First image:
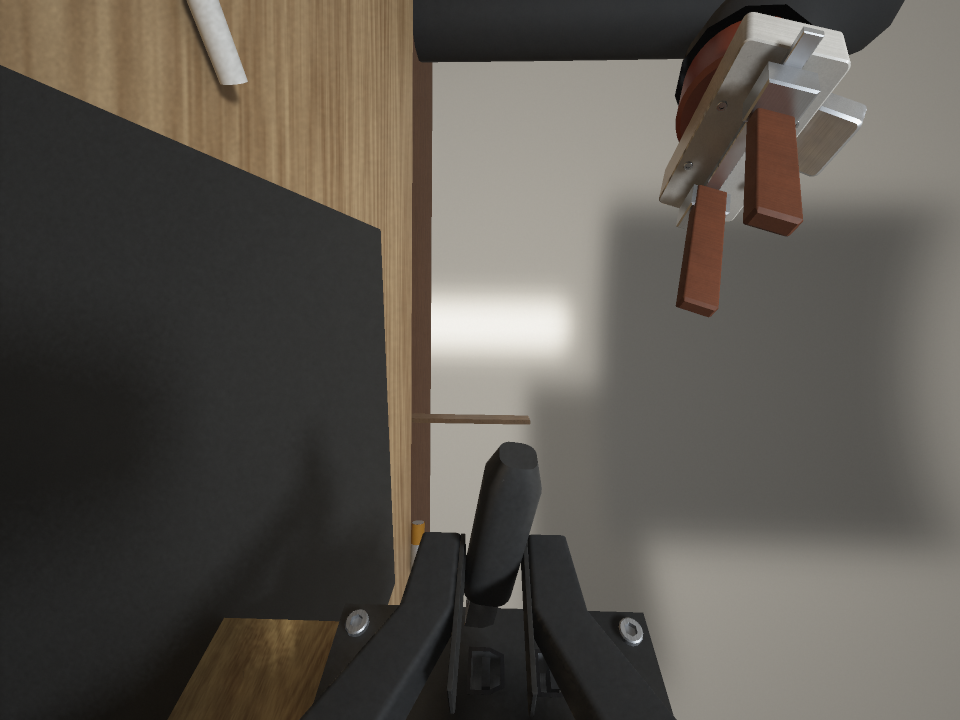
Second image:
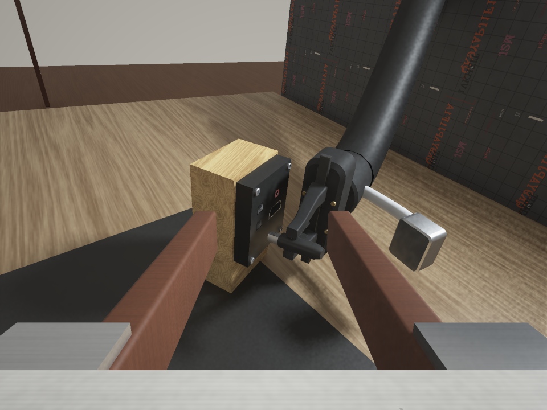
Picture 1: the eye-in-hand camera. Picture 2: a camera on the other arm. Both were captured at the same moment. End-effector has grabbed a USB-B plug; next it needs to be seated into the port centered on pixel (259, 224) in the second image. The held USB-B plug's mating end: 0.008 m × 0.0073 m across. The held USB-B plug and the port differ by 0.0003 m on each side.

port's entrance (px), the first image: [485, 670]
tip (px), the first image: [479, 612]
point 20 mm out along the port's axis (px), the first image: [485, 632]
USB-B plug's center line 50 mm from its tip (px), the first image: [516, 462]
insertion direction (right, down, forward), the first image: [0.00, 0.86, 0.51]
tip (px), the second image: [269, 235]
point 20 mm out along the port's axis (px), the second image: [277, 232]
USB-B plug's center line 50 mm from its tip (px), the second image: [320, 253]
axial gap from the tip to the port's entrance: 1.54 cm
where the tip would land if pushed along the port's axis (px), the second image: [255, 229]
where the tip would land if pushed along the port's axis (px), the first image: [480, 641]

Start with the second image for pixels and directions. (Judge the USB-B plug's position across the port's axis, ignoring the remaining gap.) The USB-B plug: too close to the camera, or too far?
Too close

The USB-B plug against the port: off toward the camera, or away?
toward the camera

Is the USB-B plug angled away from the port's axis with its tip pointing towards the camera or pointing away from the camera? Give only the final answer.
away

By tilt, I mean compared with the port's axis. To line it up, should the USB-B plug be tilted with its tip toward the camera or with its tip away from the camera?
Tilt it 10° with its tip toward the camera.
